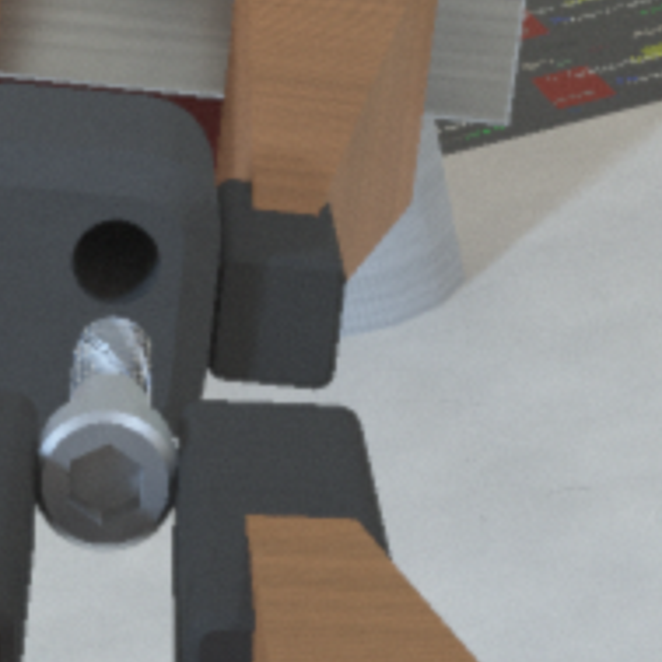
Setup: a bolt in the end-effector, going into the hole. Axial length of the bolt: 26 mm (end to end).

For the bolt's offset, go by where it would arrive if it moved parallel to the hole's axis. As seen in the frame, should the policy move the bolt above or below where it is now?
Below

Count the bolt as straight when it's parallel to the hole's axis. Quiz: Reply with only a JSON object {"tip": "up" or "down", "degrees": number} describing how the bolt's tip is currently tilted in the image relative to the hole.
{"tip": "down", "degrees": 3}
